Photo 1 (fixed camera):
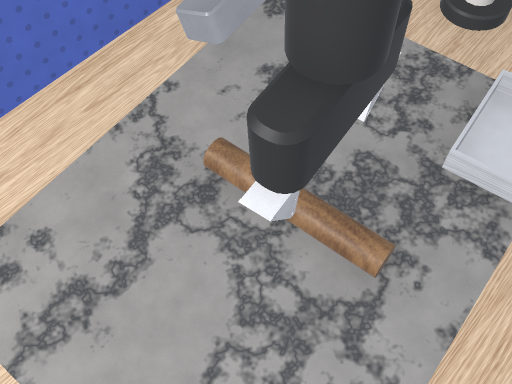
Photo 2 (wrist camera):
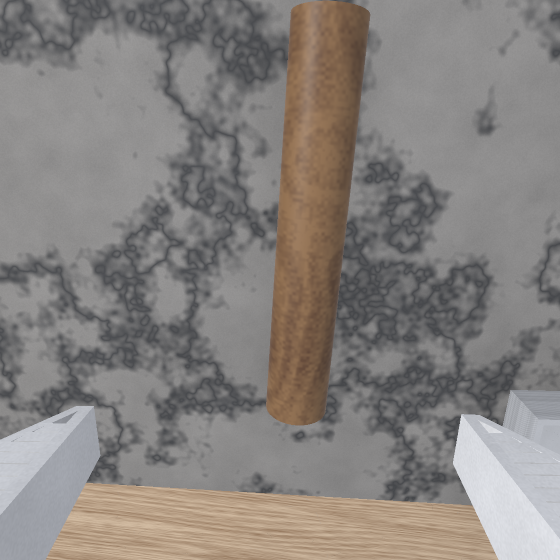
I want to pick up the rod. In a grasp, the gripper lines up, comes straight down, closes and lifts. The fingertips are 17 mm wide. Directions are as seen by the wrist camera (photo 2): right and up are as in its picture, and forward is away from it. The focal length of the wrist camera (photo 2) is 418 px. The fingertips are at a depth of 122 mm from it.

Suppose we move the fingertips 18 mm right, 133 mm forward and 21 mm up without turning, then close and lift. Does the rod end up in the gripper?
Yes.
